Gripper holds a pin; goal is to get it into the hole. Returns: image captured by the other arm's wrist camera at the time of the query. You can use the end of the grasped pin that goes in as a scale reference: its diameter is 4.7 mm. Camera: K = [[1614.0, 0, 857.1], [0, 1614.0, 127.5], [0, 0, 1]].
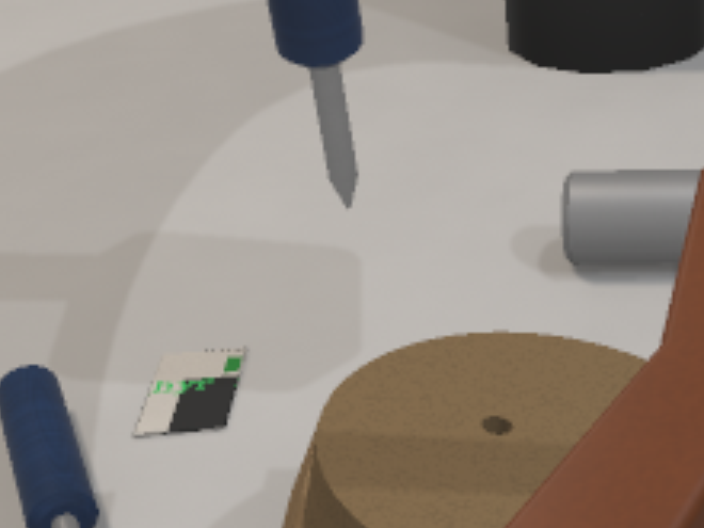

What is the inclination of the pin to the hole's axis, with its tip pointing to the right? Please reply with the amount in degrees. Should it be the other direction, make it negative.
12
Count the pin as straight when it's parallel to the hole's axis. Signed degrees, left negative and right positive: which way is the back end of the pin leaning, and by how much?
-12°
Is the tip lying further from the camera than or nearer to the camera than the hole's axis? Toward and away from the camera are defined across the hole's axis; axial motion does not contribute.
Nearer
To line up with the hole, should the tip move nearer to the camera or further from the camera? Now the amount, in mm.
7.3 mm further
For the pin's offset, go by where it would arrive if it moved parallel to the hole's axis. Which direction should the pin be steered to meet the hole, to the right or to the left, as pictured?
It should be steered to the right.
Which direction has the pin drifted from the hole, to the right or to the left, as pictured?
It has drifted to the left.
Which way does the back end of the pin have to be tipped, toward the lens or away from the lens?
Away from the lens
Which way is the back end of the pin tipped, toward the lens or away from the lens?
Toward the lens
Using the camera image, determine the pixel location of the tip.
[348, 207]
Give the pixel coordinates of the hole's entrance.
[497, 425]
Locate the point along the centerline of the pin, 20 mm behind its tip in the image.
[332, 114]
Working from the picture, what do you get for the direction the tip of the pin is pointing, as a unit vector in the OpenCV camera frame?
[-0.07, 0.77, 0.64]
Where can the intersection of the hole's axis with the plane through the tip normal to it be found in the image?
[537, 216]
